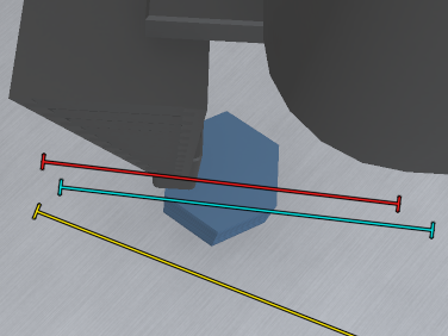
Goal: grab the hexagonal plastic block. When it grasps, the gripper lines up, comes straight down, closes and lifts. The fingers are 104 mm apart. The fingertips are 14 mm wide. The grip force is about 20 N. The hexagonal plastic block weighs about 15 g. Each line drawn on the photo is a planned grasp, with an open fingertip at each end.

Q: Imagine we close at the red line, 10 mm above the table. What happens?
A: It's held firmly, and lifts cleanly.
